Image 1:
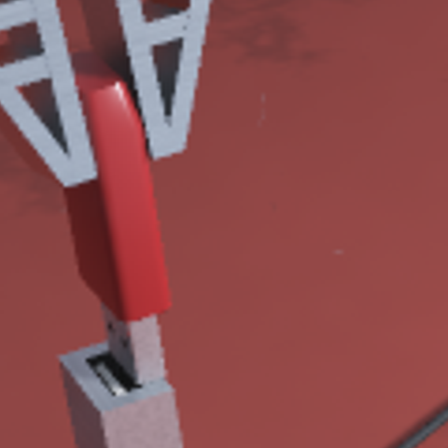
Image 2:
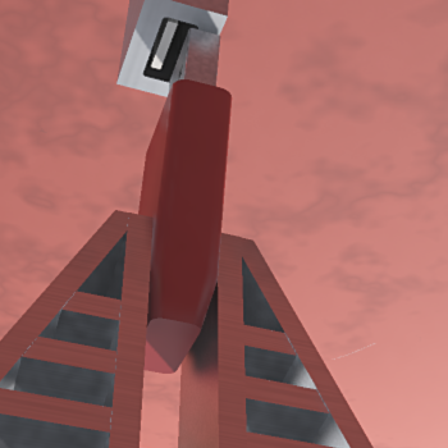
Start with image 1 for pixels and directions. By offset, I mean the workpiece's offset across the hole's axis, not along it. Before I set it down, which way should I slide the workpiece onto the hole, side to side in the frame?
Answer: Left

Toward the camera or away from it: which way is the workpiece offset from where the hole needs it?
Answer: Away

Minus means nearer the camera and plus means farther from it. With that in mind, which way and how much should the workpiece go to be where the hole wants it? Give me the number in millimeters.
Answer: -1.0 mm
